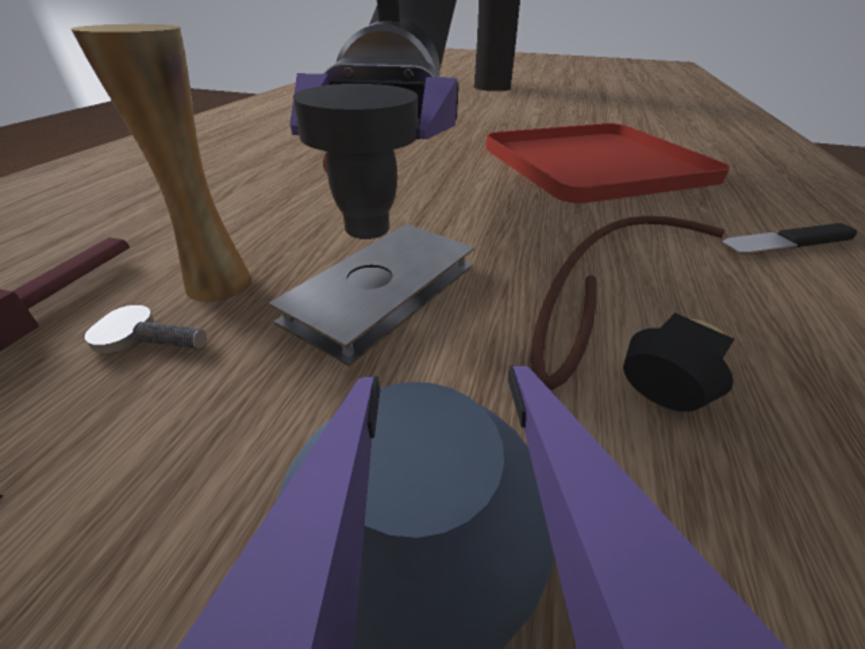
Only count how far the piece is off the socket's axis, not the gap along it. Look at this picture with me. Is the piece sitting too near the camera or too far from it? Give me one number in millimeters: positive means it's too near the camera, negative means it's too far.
-5.0 mm
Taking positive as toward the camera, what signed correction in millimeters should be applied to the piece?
+5.0 mm
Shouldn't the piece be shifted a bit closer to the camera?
Yes
